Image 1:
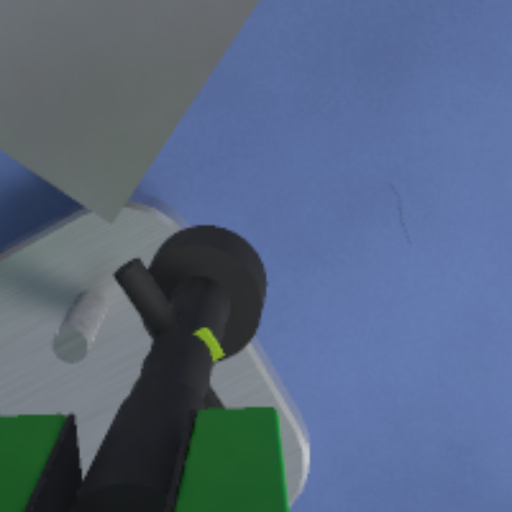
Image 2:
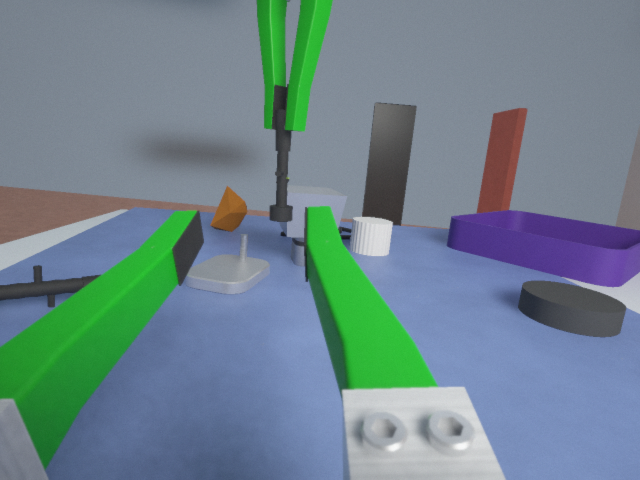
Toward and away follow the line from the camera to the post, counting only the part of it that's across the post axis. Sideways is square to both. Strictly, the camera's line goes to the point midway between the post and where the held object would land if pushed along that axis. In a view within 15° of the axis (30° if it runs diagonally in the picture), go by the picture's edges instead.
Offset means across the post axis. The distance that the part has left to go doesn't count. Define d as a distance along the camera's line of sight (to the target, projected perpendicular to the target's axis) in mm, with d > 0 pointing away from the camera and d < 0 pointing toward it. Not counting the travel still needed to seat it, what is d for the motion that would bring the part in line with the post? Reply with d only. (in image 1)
21

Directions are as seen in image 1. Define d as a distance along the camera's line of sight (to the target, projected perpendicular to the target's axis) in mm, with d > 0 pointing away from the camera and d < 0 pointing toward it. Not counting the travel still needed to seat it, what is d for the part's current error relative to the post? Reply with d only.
-21

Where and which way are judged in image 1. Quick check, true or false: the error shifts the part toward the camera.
True

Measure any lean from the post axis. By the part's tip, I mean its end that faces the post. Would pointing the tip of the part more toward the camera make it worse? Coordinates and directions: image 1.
Yes

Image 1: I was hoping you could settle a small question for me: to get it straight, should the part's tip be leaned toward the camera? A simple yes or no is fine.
No

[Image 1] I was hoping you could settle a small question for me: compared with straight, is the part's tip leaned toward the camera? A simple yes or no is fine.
Yes

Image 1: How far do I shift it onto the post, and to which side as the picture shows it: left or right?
14 mm to the left

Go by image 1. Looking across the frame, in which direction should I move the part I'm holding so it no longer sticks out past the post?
To the left.
